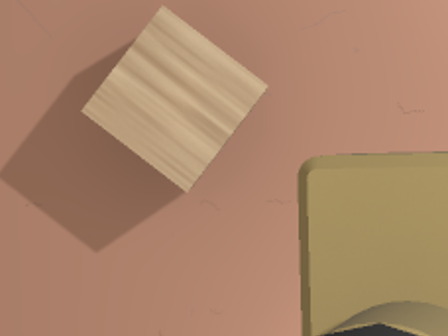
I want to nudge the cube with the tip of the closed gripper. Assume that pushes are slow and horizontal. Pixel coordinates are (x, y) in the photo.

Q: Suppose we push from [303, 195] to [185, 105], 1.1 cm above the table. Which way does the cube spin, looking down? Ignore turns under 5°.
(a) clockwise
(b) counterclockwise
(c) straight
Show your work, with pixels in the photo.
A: In the photo, it goes mostly left.
The center of mass is at [177, 100].
The push's line passes through the center of mass.
Pushing left, through the center of mass, slides it with almost no turn.
Answer: c
